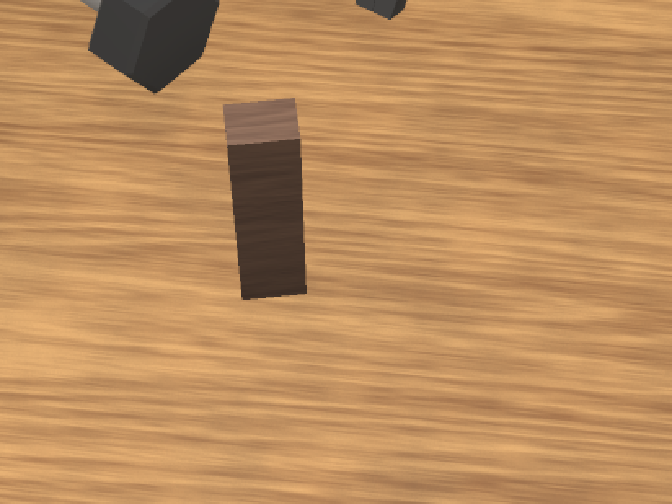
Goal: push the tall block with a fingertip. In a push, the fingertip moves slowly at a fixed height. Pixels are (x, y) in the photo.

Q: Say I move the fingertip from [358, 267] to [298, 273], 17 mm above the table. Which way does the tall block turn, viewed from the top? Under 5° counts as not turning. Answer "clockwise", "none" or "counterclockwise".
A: clockwise
